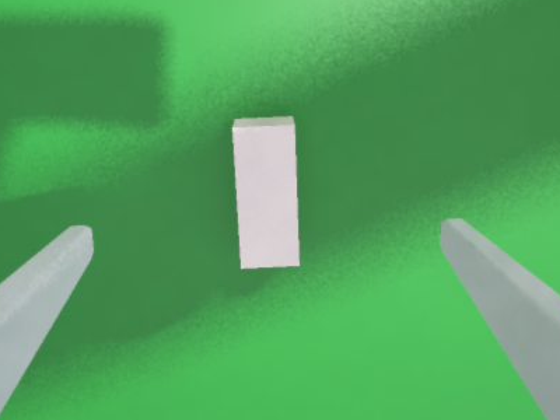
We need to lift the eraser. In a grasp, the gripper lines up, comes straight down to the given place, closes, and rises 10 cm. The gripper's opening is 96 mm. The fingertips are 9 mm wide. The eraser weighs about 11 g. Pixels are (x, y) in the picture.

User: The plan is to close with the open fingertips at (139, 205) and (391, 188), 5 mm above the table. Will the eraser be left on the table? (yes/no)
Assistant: no
